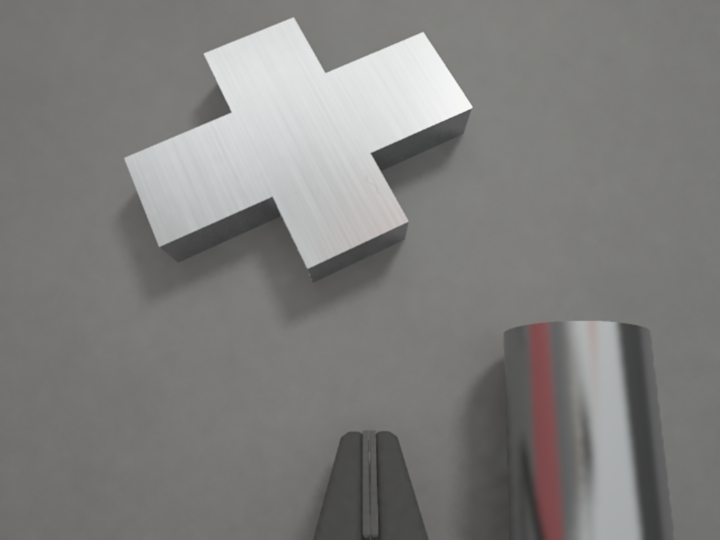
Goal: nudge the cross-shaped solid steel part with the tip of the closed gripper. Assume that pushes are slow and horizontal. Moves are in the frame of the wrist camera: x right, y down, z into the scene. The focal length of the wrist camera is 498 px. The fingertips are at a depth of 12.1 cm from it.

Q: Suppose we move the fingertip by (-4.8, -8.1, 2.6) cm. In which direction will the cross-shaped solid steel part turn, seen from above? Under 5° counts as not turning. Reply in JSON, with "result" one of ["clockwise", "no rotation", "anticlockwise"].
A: {"result": "clockwise"}

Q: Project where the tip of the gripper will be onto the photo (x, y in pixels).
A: (203, 134)

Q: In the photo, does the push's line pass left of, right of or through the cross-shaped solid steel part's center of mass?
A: Left of it

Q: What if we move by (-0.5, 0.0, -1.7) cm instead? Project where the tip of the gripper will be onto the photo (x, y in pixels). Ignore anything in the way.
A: (345, 466)

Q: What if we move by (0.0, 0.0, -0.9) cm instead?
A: (369, 452)

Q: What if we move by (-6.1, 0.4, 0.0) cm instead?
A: (119, 456)

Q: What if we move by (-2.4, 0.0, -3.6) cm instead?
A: (232, 510)
